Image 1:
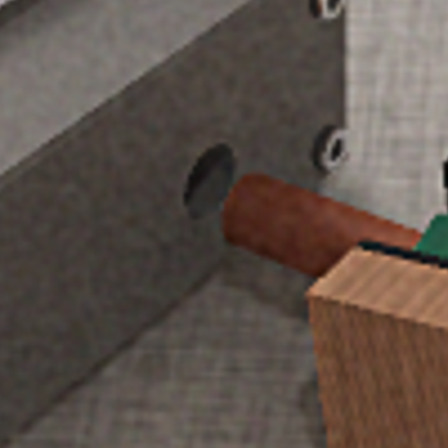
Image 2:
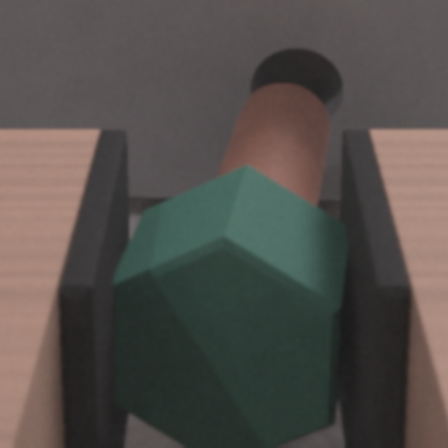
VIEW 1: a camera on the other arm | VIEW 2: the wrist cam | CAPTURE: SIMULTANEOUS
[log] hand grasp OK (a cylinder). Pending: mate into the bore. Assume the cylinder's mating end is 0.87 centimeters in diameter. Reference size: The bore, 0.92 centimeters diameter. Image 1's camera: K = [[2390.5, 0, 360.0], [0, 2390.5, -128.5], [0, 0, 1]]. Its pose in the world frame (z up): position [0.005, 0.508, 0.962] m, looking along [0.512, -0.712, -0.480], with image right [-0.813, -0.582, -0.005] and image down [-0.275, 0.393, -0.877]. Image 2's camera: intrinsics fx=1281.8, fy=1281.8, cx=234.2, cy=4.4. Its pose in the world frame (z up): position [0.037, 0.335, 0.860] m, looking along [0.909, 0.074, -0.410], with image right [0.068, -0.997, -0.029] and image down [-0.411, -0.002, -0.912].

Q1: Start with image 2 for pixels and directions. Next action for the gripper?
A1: Tilt the cylinder's tail end 4° right and 7° away from the camera, pivoting on its leading end. Move the cylinder 1.0 mm right and 0.6 mm towards the camera. Then slide it straight in.

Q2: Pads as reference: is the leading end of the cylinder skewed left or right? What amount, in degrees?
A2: Right, 8°
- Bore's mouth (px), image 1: (209, 181)
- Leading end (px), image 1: (248, 209)
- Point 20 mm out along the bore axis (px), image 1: (352, 244)
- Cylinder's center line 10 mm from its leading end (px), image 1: (315, 235)
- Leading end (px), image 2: (284, 126)
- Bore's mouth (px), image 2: (296, 89)
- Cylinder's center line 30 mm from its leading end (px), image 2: (240, 287)
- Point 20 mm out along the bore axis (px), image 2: (291, 201)
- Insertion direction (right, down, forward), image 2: [0.07, -0.41, 0.91]
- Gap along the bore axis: 6.3 mm
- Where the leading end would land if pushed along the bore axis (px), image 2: (286, 94)
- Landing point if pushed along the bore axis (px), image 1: (204, 190)
